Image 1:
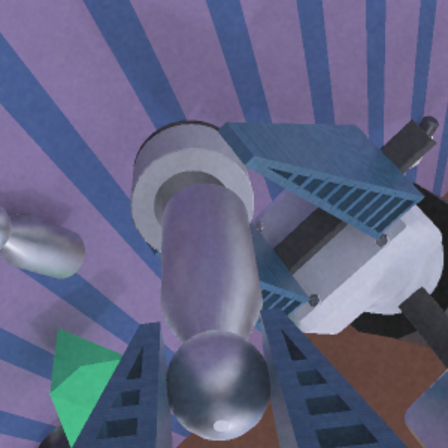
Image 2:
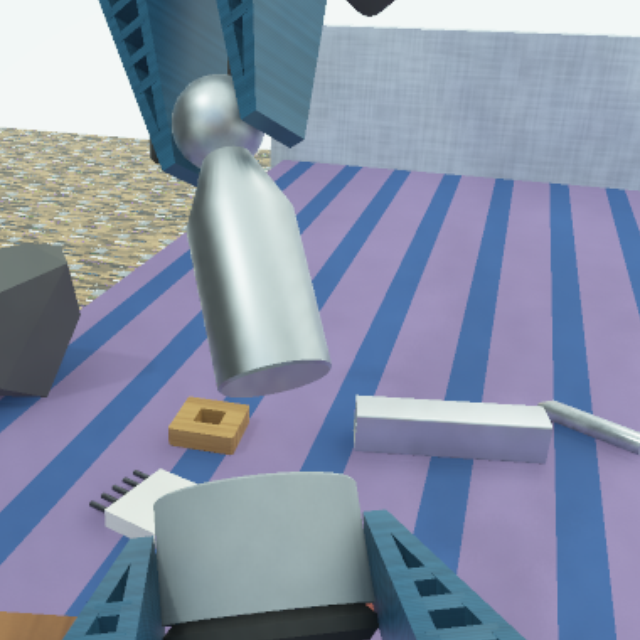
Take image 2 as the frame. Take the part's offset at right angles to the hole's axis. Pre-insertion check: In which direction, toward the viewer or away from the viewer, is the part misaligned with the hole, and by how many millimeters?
Away from the viewer, 3 mm
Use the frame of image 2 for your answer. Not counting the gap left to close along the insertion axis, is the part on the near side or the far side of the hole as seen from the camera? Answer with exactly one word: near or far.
far
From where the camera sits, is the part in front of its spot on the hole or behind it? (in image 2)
behind
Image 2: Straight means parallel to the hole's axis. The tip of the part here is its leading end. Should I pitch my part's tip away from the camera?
No.
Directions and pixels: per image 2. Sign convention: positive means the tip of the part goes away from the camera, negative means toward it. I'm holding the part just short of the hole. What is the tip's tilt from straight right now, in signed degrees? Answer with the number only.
4
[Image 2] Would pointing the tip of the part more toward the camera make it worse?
No
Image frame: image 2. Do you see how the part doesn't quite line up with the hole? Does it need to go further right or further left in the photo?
It needs to go further left.
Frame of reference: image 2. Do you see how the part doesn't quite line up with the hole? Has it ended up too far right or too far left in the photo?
It's ended up too far right.
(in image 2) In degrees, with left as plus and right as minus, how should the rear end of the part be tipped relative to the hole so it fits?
-5°
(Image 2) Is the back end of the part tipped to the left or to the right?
left
